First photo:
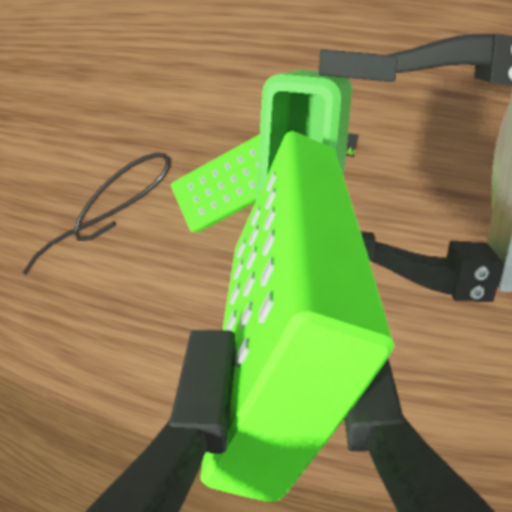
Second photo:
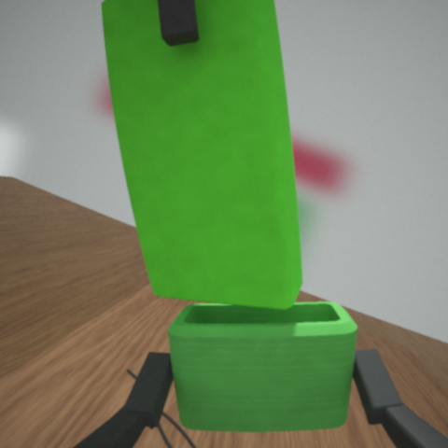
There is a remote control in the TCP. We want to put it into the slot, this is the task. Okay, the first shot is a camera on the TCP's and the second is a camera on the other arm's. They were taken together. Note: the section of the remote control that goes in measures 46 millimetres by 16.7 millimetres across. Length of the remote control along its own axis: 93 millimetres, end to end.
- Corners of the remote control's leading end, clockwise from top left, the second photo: x=156, y=296, x=178, y=275, x=300, y=284, x=288, y=310
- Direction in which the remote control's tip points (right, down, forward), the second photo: [0.12, 0.92, 0.38]
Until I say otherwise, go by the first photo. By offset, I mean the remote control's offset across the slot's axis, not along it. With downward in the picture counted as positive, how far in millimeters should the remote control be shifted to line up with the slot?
-11.1 mm
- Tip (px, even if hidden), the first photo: x=283, y=202
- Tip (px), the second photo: x=225, y=291
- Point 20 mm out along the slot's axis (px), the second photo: x=261, y=249
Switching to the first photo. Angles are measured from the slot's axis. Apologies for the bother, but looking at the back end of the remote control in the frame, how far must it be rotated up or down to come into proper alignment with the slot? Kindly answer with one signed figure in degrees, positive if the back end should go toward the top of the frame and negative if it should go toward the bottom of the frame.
+6.4°
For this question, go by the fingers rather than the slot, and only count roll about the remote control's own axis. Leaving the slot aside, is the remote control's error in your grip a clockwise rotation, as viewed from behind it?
Yes
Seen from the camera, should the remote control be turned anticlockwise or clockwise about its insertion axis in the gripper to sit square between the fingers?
Anticlockwise
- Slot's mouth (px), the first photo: x=293, y=163
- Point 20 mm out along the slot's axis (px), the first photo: x=278, y=179
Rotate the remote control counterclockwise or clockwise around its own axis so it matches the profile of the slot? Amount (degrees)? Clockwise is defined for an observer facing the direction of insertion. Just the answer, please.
19.4 degrees counterclockwise
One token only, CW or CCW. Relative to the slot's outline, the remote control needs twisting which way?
CCW
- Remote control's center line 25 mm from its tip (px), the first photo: x=284, y=239
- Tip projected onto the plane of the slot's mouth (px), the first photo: x=288, y=196
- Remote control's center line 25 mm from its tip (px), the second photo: x=212, y=213
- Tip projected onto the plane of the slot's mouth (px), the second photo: x=226, y=312
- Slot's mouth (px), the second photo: x=262, y=313
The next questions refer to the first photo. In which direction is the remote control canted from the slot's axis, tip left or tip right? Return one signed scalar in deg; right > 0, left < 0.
-13.8
